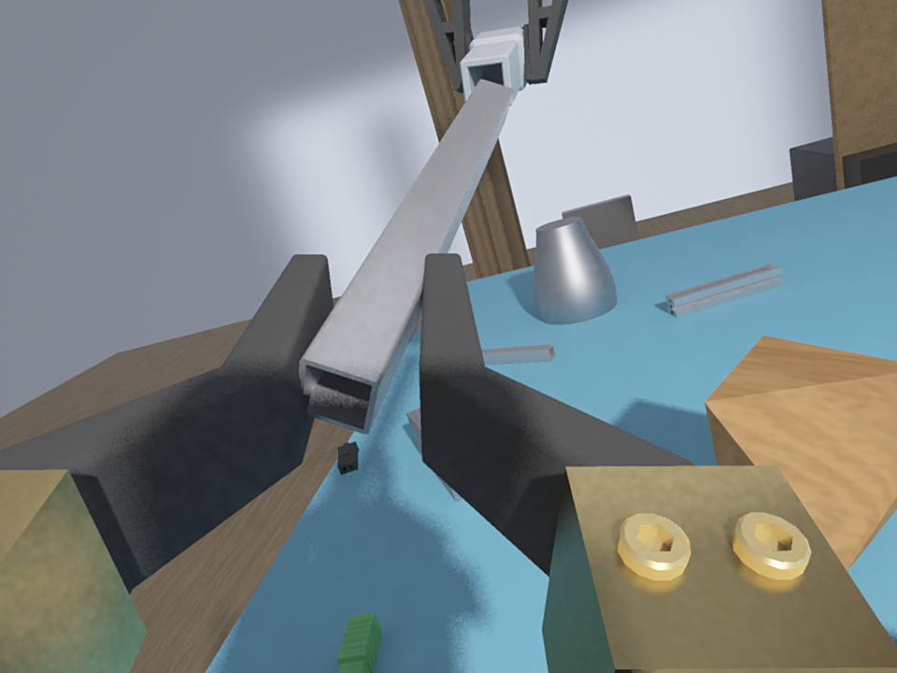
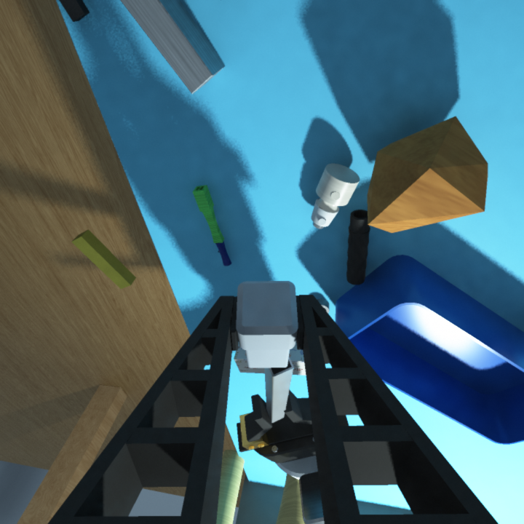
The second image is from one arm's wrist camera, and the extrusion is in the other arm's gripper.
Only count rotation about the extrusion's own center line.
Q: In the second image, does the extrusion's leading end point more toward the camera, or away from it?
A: toward
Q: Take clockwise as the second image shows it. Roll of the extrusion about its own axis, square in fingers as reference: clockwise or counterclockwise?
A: counterclockwise
